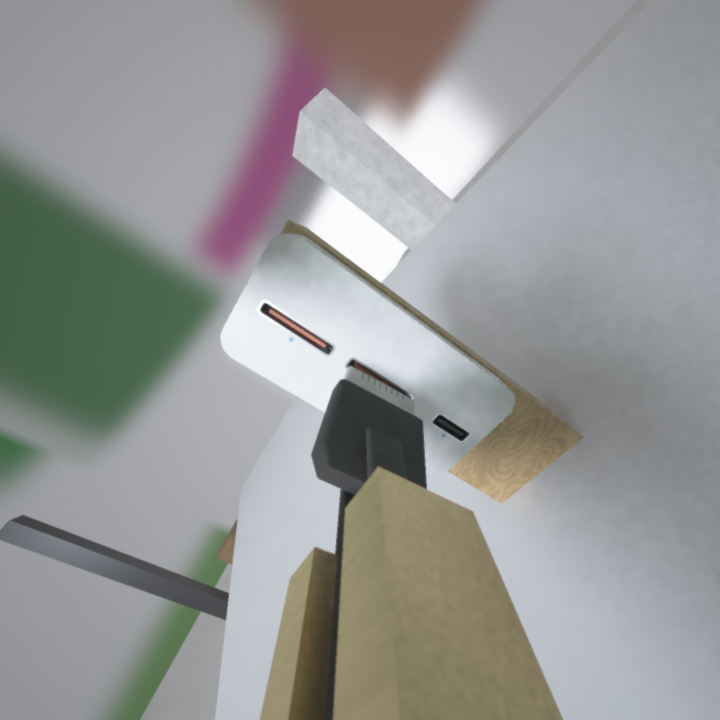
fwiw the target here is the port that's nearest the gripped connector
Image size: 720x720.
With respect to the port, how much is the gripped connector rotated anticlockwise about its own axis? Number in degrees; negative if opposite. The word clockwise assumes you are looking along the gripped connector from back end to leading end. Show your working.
Across its leading end, its midline runs from [347, 368] to [412, 403]
Matched to the port, that would run from [348, 366] to [410, 405]
So it's rolled about 4° anticlockwise
=> 4

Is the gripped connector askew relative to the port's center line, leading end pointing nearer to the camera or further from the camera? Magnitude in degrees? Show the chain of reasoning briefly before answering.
If it were straight, the gripped connector would be seen about 28° from end-on
It's seen about 41° from end-on
Its back end leans 41 - 28 = 13° further from the camera, so its leading end points nearer to the camera
=> 13° nearer

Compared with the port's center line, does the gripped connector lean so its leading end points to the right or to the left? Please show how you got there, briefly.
Leading end at [380, 386]
20 mm back along its center line: [376, 421]
If it were straight, that would be at [384, 411]
The difference has a component of 9.5 px to the left
At about 2.69 px/mm, that's 9.5 / 2.69 = 3.5 mm
Its back end leans asin(3.5 / 20) = 10° that way, so its leading end points to the right
=> right
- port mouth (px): [380, 382]
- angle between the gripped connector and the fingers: 16°
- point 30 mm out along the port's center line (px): [386, 421]
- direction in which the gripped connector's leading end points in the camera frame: [0.14, -0.57, 0.81]
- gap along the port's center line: 4.1 mm
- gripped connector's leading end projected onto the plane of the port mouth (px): [380, 382]
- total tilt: 16°
